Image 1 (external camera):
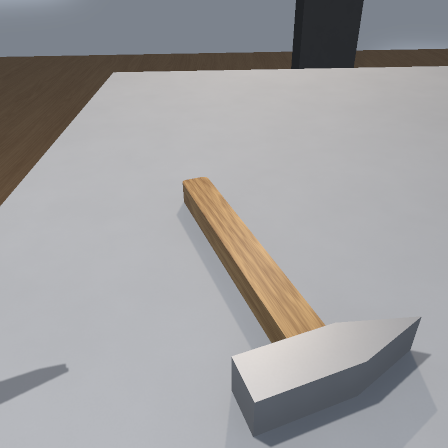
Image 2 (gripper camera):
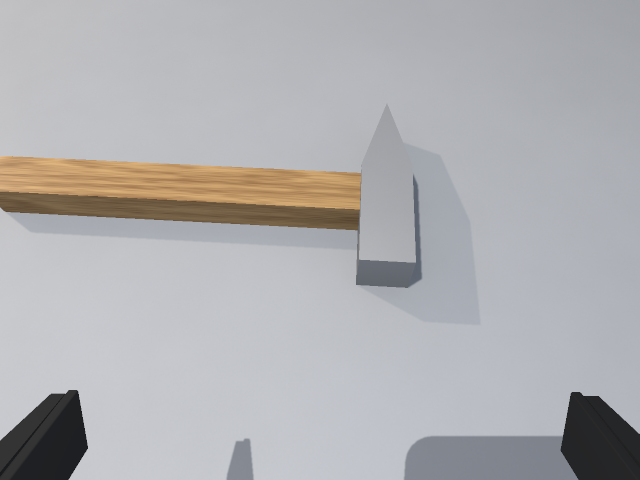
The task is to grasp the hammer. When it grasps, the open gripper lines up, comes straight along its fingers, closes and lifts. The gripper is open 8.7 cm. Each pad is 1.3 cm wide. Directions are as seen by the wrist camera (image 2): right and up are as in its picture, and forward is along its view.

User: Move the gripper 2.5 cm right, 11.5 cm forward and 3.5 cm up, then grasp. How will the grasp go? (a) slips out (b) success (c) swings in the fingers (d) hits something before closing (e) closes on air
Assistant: b
